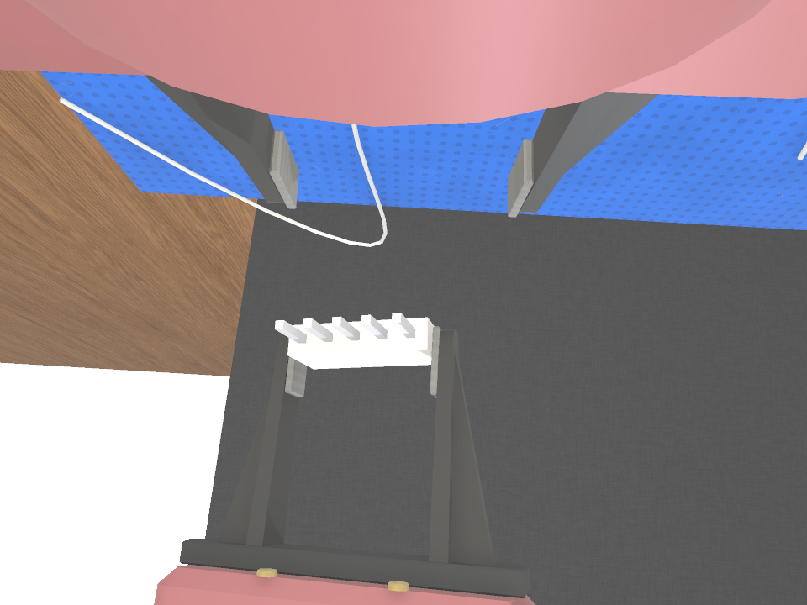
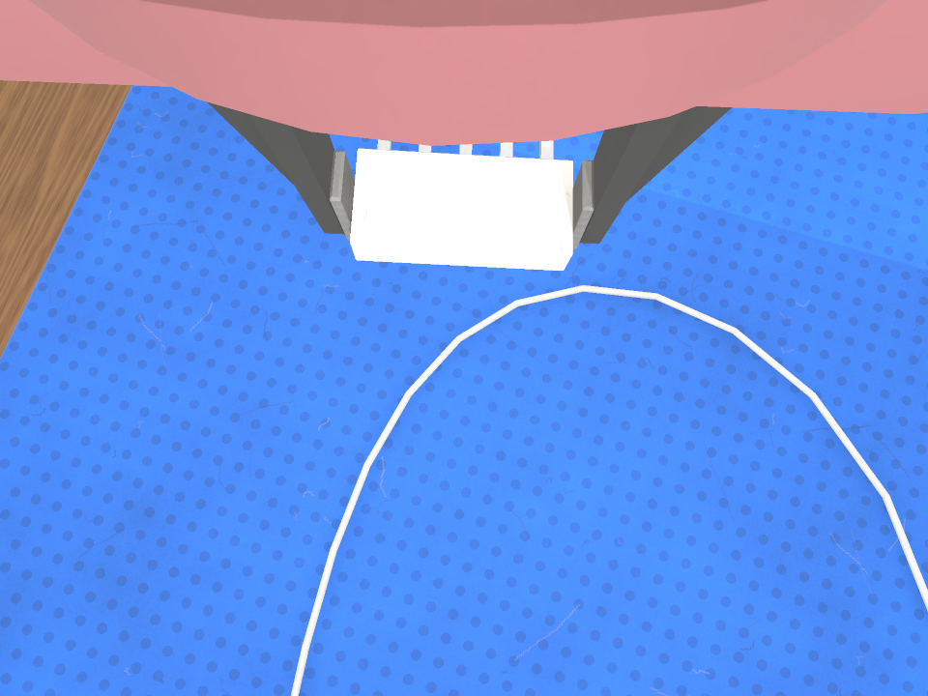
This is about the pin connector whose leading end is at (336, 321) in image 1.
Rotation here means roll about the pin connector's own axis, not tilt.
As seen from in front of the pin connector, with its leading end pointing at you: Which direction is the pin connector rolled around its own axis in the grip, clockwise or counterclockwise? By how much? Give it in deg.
2° counterclockwise

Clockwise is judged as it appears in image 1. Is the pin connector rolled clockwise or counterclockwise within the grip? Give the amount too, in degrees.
2° counterclockwise

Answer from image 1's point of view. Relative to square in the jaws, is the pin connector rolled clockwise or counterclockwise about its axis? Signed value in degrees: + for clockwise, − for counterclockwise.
-2
